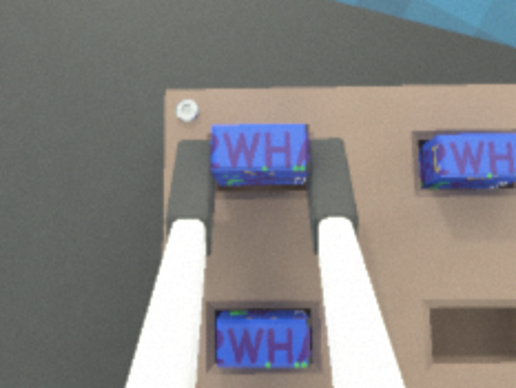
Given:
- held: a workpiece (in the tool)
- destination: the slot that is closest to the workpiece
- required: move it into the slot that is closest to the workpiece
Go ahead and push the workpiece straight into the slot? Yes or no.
Yes. It's lined up and straight, so push it straight in.
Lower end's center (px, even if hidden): (260, 165)
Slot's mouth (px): (260, 165)
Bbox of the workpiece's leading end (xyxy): [223, 148, 298, 181]
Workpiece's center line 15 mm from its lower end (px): (260, 155)
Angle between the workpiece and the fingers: 45°
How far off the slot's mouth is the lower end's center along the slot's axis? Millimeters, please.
Can't tell exactly from nearly end-on: probably 0 to 13 mm. A side view would settle it.
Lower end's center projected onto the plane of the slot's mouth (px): (260, 165)
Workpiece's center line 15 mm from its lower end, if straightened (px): (260, 155)
